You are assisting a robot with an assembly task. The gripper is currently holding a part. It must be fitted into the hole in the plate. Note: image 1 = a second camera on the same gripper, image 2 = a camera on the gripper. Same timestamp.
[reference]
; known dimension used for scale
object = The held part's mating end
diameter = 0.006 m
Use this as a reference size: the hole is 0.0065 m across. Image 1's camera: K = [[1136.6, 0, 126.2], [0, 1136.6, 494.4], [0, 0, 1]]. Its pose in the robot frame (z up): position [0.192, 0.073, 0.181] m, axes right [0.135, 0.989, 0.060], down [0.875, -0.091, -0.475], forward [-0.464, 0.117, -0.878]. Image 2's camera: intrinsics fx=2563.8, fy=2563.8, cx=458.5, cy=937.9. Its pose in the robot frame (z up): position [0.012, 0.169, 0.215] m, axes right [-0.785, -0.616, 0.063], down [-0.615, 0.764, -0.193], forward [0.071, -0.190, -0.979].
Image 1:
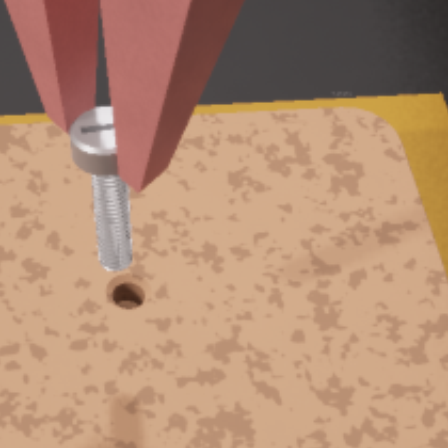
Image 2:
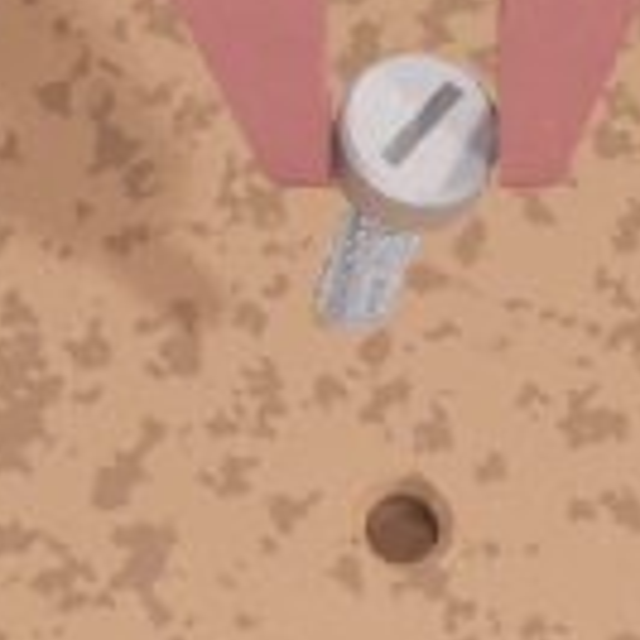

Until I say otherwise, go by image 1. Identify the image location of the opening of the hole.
(129, 291)
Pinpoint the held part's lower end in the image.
(116, 260)
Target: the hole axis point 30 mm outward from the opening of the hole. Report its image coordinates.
(139, 182)
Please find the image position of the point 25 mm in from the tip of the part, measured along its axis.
(106, 142)
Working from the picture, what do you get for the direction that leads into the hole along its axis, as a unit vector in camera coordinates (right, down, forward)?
[-0.06, 0.48, 0.88]
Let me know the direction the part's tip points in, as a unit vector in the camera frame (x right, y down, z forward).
[0.05, 0.57, 0.82]
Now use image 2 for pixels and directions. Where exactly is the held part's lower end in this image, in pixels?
(350, 296)
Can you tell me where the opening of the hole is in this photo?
(402, 524)
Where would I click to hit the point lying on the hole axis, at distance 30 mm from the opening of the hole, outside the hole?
(418, 383)
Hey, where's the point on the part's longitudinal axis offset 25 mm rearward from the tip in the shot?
(414, 143)
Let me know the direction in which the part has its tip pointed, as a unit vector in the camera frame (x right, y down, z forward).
[-0.22, 0.18, 0.96]
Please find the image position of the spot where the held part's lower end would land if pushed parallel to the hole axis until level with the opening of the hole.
(344, 408)
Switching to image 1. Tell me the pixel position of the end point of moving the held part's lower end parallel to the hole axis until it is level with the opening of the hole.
(109, 336)
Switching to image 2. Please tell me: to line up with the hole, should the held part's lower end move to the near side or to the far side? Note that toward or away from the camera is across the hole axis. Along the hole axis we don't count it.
near side
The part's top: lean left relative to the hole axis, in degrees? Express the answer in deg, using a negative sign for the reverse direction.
-9
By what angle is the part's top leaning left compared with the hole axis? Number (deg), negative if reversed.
-9
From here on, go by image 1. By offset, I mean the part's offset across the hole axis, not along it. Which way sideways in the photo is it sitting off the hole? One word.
left
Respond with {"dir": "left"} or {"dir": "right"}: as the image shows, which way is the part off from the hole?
{"dir": "left"}
